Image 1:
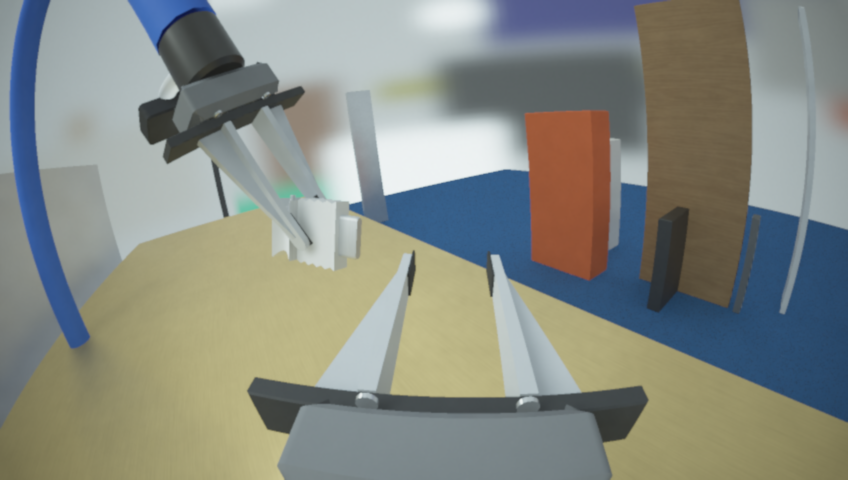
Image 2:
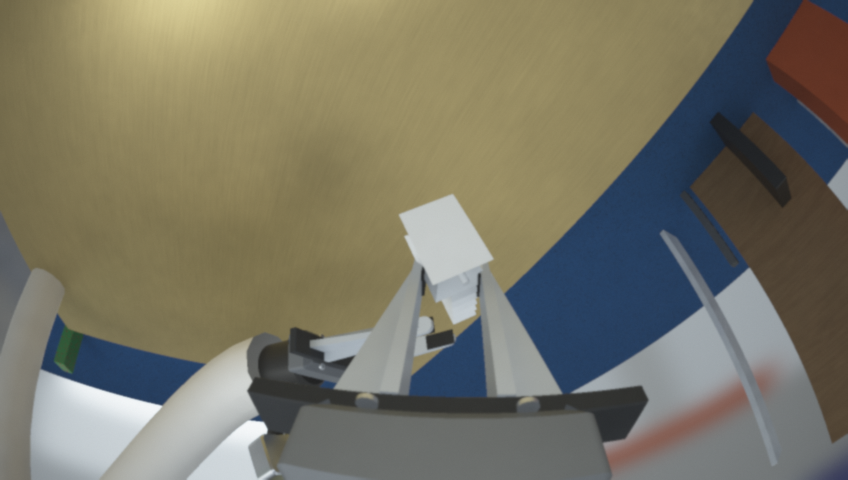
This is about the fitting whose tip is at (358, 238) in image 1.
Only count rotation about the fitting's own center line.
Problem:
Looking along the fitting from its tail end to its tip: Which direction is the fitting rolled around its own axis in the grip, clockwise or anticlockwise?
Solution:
anticlockwise
